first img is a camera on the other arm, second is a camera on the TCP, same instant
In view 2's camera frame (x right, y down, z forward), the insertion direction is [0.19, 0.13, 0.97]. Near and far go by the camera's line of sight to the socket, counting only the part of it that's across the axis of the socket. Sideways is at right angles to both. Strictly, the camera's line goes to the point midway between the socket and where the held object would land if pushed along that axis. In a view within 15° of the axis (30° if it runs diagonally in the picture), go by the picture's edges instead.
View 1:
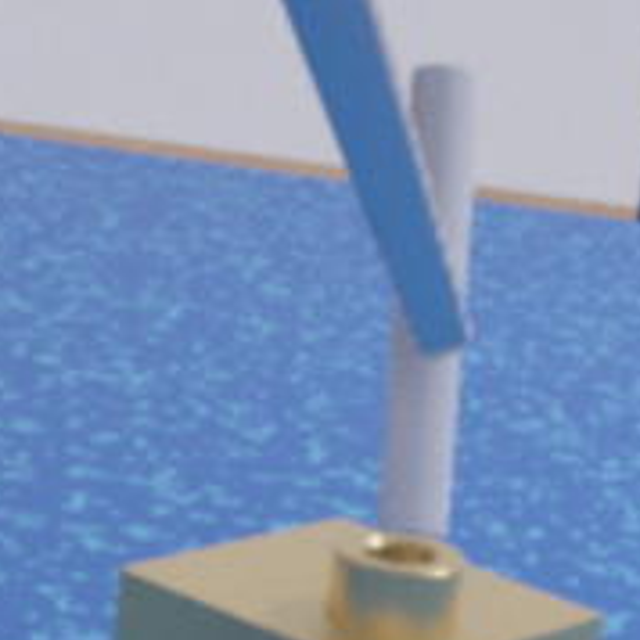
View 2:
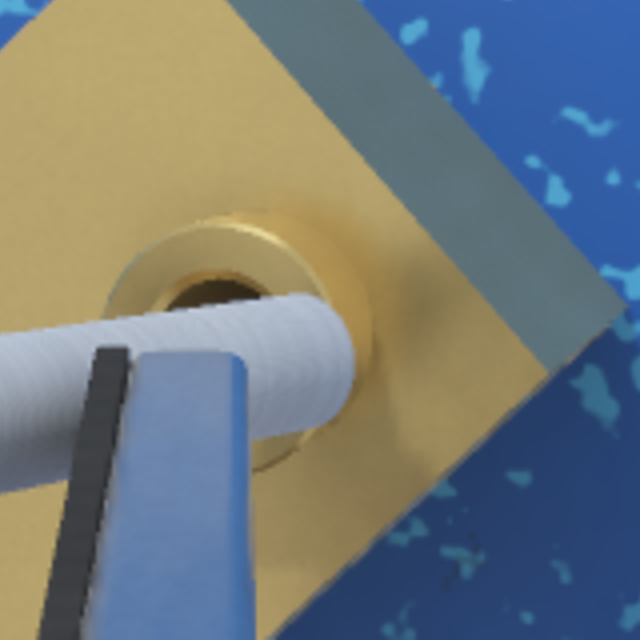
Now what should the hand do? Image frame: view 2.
Tilt the held pipe's tail end 10° toward the bottom of the picture and 19° to the near side, pivoting on its tip. Move the held pipe 0.3 cm toward the top of the picture and 0.7 cm to the far side. Then guide it straight in.
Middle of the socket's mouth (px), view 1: [399, 551]
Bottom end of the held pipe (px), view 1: [412, 533]
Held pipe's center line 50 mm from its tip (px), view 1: [439, 158]
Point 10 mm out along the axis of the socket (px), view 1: [408, 480]
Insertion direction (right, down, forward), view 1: [-0.13, 0.92, 0.37]
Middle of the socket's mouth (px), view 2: [216, 350]
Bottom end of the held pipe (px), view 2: [301, 360]
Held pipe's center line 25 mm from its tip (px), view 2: [60, 403]
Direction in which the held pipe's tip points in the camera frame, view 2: [0.54, 0.12, 0.84]
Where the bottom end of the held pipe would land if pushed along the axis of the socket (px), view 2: [319, 351]
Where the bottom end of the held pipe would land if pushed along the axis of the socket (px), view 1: [407, 569]
